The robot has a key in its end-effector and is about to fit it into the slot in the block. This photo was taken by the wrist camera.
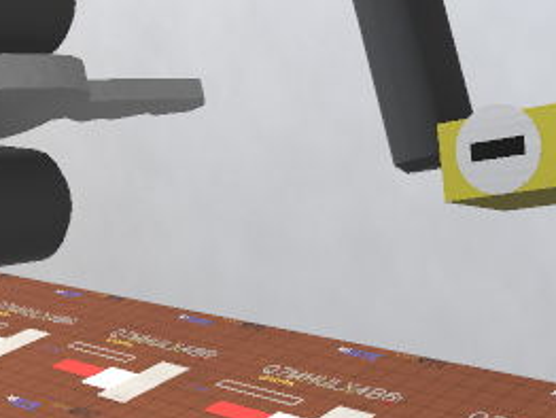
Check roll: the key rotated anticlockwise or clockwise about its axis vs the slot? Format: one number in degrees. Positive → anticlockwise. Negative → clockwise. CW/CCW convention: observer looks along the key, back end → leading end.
7
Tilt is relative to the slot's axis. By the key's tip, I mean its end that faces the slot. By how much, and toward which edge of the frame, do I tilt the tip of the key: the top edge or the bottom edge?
10° toward the bottom edge
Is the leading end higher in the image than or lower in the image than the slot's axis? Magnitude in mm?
Lower, 3 mm
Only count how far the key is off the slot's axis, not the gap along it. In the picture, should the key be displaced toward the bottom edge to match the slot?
No
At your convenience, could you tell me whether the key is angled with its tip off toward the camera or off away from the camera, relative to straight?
Toward
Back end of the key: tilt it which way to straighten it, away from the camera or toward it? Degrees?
Toward the camera, 3°
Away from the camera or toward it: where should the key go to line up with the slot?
Toward it
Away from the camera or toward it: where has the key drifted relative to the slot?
Away from it
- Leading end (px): [194, 98]
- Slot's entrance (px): [497, 148]
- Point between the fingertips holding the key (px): [19, 101]
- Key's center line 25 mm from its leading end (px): [30, 103]
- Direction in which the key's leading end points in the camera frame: [0.67, 0.01, 0.74]
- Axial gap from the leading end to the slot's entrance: 67 mm
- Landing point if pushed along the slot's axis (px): [446, 154]
